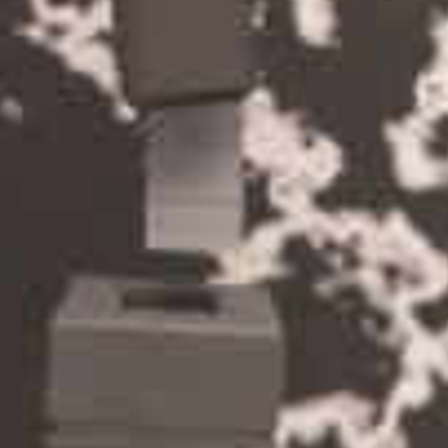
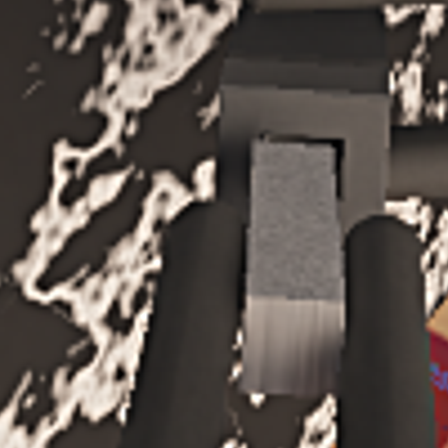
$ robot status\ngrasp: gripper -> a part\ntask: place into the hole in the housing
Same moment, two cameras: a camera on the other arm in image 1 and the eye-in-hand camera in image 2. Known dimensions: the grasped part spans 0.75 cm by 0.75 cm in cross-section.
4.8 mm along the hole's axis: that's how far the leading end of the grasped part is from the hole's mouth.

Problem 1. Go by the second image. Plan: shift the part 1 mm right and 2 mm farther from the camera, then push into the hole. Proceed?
Not yet. Tilt the part's tail end 3.2° left, pivoting on its tip. Then make that move, and slide it straight in.
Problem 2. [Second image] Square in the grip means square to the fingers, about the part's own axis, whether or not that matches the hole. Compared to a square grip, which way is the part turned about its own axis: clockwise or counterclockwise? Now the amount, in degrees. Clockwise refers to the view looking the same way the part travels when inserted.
0.0°
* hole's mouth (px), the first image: [168, 300]
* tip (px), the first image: [193, 240]
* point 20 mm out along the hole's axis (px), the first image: [179, 54]
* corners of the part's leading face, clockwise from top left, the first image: [150, 229], [238, 232], [240, 252], [145, 248]
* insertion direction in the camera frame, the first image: [-0.04, 0.99, -0.10]
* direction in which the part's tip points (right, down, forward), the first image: [-0.03, 1.00, -0.05]
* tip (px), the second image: [290, 181]
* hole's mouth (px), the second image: [300, 176]
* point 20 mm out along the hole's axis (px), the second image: [290, 294]
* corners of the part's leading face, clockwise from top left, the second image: [254, 141], [332, 146], [326, 222], [248, 217]
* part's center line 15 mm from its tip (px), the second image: [291, 274]
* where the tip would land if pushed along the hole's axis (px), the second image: [292, 158]
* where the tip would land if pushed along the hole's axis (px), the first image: [191, 299]
